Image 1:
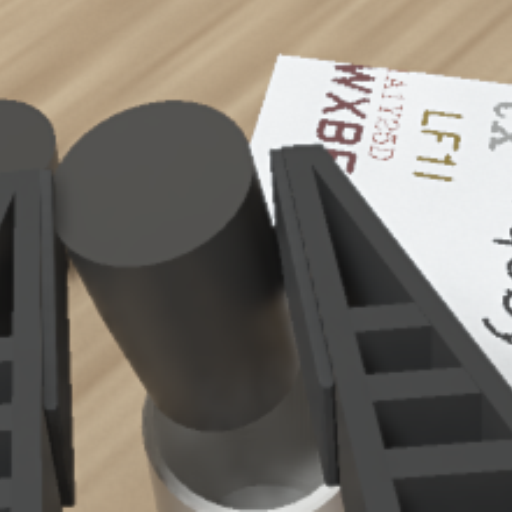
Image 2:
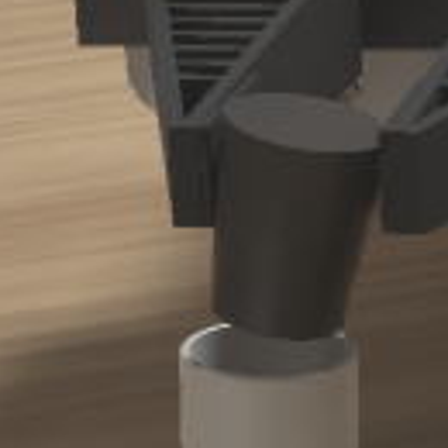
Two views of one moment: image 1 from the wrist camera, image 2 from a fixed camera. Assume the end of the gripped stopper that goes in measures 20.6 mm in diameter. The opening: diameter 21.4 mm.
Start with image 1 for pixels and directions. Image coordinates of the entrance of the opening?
(249, 417)
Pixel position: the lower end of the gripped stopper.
(221, 356)
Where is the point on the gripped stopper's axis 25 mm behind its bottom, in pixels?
(155, 193)
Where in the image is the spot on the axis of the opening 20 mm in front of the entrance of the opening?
(230, 288)
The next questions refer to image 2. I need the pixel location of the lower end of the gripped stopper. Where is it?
(277, 312)
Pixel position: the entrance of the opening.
(268, 348)
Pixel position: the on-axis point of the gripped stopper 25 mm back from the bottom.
(304, 138)
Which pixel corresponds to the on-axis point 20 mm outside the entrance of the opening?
(265, 207)
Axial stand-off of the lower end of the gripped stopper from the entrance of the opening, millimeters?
6.3 mm
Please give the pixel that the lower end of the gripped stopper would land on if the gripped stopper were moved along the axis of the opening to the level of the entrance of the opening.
(277, 357)
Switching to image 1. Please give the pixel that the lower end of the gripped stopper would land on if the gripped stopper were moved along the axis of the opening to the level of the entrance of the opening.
(227, 395)
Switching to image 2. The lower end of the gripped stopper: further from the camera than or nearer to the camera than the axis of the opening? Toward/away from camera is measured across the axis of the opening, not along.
Nearer
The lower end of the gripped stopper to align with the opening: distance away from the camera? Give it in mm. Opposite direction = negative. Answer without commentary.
3.4
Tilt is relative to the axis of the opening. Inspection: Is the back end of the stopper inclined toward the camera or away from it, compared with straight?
The back end is inclined 3° toward the camera.
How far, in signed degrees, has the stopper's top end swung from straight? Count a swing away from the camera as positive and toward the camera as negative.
-3°
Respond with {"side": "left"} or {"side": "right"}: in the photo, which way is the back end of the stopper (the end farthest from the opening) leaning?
{"side": "right"}
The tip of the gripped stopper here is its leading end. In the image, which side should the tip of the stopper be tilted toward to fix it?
Right
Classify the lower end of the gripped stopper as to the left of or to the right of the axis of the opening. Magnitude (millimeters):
Right, 1.2 mm
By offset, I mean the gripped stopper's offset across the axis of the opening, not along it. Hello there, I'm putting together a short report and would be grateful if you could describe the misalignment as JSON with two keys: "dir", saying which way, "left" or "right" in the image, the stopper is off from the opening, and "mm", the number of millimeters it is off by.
{"dir": "right", "mm": 1.2}
